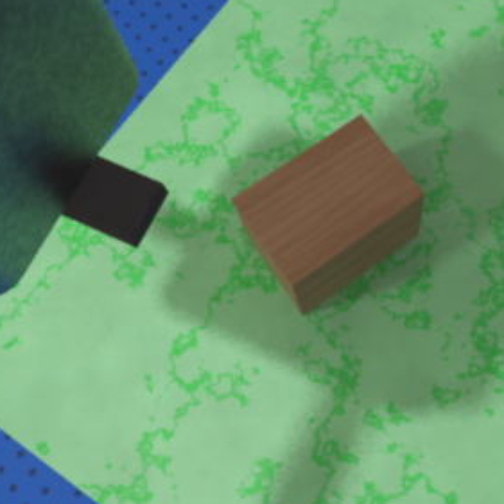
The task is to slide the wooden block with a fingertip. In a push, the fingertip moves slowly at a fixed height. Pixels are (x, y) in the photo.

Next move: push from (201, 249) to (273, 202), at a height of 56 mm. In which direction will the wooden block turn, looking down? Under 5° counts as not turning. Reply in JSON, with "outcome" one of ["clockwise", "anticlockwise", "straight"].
{"outcome": "clockwise"}
